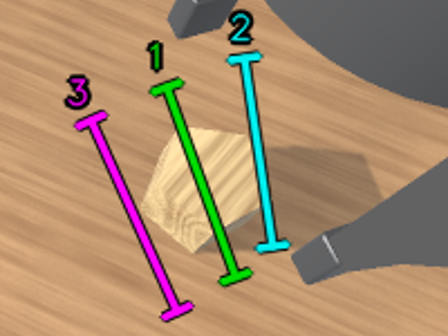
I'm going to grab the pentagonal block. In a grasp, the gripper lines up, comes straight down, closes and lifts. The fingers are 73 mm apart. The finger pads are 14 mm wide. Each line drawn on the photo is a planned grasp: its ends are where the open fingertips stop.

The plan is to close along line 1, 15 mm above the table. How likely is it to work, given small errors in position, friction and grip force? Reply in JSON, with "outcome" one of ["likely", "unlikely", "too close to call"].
{"outcome": "likely"}
